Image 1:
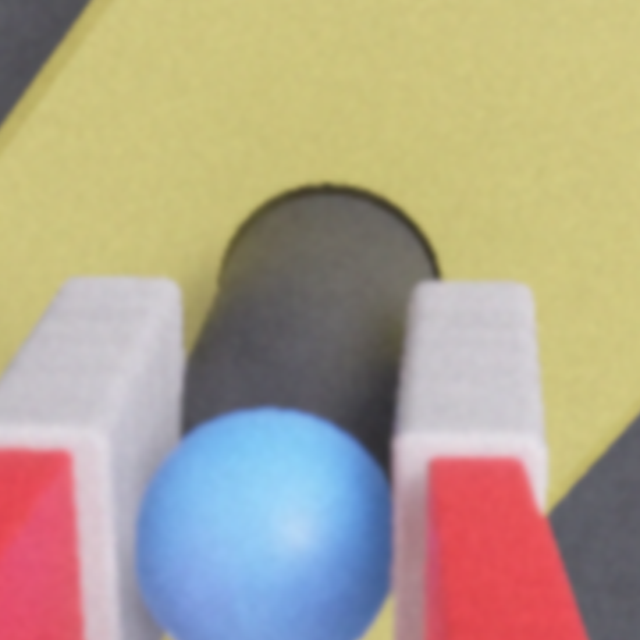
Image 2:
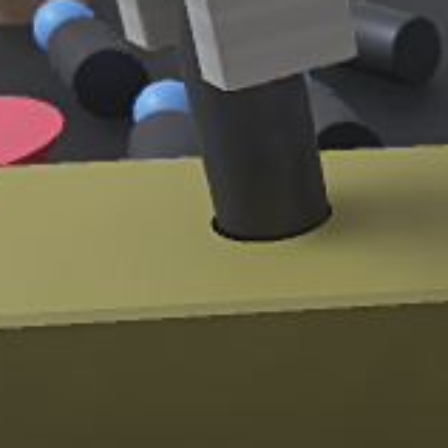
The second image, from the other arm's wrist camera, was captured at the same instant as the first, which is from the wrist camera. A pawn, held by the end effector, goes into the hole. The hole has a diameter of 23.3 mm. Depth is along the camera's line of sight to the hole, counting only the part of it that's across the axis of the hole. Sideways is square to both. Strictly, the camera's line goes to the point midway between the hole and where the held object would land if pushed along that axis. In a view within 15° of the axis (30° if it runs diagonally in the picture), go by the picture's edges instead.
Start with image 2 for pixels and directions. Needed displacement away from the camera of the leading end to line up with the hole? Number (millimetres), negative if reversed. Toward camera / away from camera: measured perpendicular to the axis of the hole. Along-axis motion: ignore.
-0.2

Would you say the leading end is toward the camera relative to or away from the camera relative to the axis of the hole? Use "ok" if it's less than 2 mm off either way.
ok

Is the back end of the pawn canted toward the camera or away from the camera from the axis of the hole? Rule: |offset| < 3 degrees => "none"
none

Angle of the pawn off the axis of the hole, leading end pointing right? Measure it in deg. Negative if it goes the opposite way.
0

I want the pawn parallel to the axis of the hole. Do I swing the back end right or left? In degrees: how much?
0 degrees
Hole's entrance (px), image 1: x=330, y=292
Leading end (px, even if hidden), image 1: x=330, y=296
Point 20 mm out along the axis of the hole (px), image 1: x=314, y=360
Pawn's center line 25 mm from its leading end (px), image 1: x=308, y=383
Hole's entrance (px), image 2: x=272, y=216
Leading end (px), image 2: x=273, y=214
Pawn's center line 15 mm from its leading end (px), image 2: x=258, y=144
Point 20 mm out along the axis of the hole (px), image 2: x=252, y=121
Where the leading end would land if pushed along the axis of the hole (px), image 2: x=274, y=215
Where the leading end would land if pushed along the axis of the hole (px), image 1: x=330, y=296
